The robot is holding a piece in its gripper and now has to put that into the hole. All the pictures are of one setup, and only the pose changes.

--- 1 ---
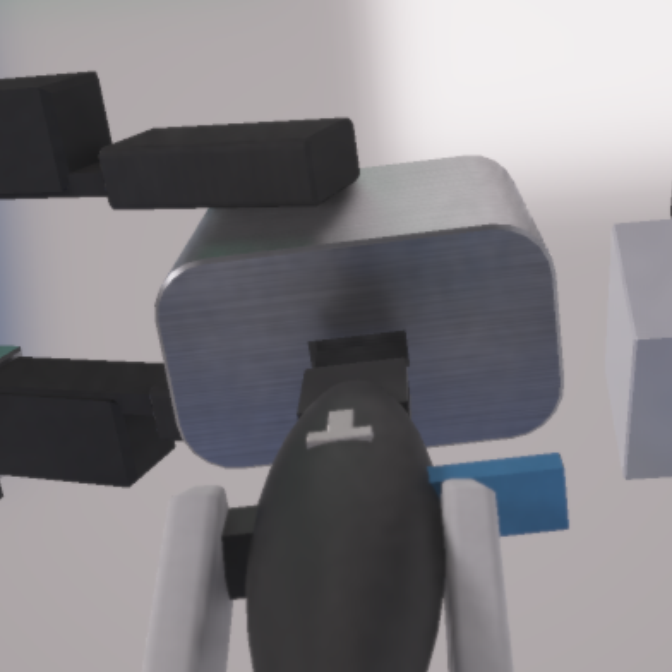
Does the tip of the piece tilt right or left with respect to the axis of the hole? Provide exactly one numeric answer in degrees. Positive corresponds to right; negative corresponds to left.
+0.1

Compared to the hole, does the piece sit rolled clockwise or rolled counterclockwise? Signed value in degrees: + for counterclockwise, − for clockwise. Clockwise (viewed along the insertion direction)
0.0

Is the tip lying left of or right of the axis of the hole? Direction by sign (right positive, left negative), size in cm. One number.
0.00

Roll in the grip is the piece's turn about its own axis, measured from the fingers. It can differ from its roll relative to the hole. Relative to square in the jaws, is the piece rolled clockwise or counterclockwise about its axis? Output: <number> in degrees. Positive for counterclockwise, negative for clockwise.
+5.6

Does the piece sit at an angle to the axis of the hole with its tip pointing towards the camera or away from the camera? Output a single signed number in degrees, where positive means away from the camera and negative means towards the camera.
0.0

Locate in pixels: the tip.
(357, 379)

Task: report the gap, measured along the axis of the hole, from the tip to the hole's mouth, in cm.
0.66

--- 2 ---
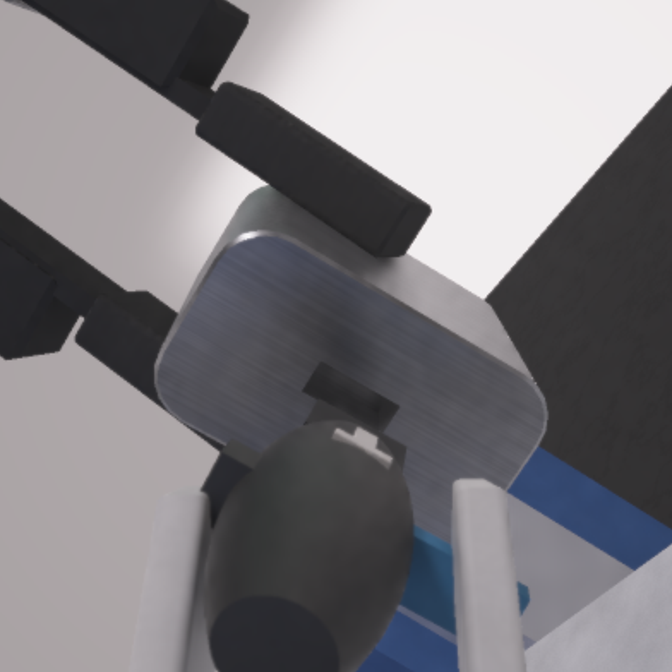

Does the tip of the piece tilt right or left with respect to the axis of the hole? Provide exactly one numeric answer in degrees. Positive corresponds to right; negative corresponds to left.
+6.1

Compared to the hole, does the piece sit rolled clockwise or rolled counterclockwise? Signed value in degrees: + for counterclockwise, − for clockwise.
+3.4

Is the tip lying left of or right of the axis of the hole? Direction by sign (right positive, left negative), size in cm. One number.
0.00

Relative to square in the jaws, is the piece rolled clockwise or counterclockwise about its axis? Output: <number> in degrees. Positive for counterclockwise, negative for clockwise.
-30.0

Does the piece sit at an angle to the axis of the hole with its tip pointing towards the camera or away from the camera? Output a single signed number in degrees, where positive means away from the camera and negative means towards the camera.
+8.3

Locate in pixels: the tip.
(354, 437)

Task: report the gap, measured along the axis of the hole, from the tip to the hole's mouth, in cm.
1.14

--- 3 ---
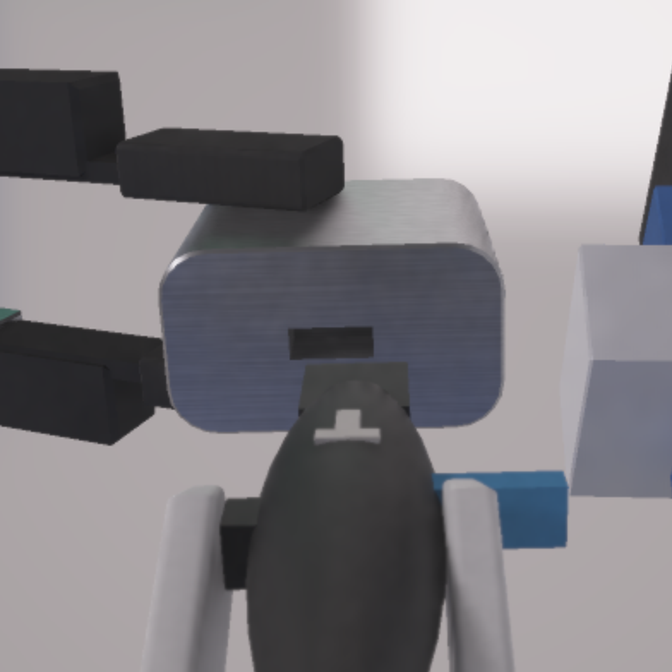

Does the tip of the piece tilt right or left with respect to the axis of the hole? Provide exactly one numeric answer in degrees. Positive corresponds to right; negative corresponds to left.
0.0

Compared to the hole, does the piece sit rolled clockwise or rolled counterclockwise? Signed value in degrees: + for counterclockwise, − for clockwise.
0.0

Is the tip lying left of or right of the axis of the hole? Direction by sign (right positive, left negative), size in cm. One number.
+0.31

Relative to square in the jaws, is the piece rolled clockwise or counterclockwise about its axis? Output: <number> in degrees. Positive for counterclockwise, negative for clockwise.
0.0

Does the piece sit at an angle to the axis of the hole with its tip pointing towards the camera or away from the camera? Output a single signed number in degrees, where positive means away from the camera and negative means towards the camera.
0.0

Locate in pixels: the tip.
(357, 379)

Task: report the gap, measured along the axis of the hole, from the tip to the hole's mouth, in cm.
2.38

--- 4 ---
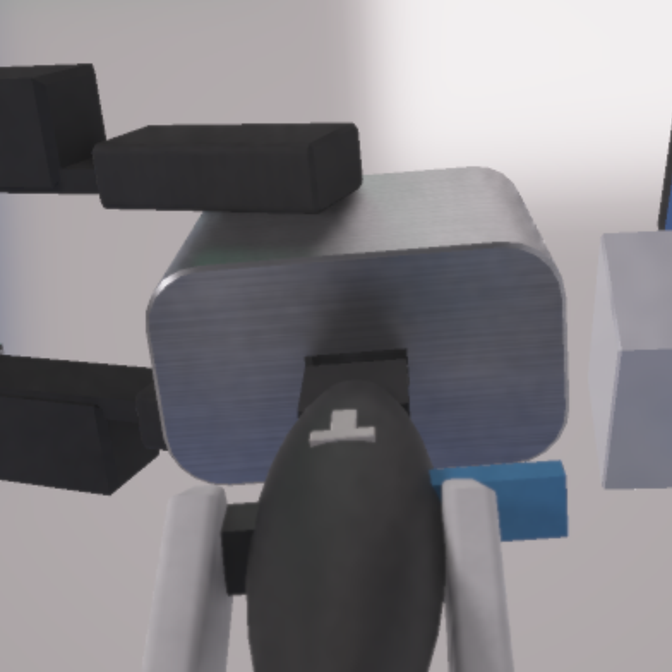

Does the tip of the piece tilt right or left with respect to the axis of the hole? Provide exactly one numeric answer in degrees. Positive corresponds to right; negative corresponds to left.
0.0

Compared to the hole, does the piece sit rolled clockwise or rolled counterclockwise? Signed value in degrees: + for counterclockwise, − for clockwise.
0.0

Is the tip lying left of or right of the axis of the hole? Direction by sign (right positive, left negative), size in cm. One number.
+0.01

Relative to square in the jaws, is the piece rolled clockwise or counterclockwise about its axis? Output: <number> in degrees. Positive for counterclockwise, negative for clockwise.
+3.2

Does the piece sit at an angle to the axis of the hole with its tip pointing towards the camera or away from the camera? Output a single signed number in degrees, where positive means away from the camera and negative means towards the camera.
-0.1

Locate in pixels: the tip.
(357, 379)

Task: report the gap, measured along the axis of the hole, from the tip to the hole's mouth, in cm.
0.18
